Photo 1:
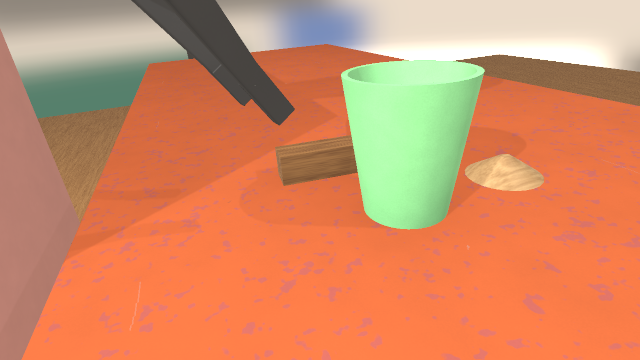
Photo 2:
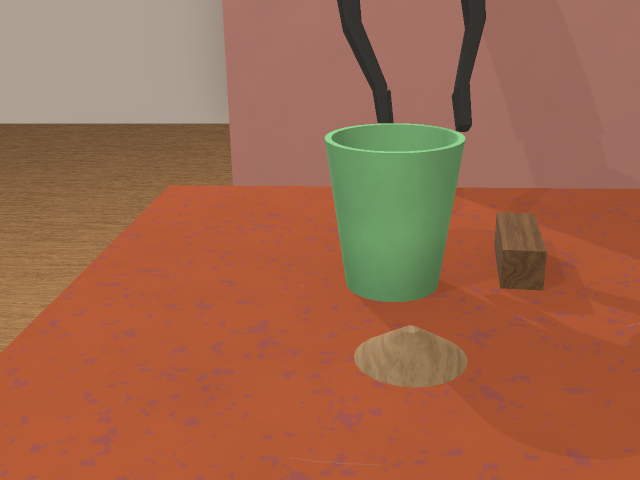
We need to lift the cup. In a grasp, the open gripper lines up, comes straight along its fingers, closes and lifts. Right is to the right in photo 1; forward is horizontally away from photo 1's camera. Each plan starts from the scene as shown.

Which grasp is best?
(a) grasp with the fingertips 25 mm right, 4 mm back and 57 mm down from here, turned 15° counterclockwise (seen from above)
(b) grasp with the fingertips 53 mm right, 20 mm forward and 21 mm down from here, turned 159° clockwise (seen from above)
(b)

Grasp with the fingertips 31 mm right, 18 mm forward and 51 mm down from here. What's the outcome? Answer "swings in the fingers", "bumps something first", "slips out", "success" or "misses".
misses

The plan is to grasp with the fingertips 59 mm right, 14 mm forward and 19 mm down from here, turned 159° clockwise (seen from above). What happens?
It's held firmly, and lifts cleanly.
